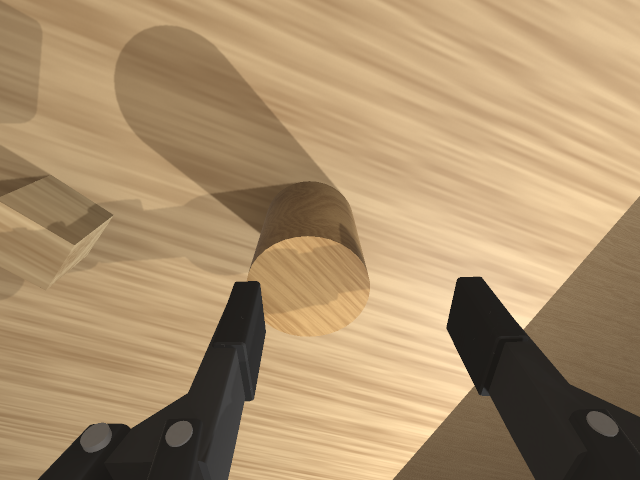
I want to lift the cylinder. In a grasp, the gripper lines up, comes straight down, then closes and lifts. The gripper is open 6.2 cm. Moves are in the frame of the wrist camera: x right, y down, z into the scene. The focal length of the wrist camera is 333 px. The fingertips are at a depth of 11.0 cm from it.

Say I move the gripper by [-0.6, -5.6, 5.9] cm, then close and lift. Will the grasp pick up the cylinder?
No.

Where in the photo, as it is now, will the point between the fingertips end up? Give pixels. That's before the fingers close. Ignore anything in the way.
[331, 171]

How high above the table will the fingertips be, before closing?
2.0 cm
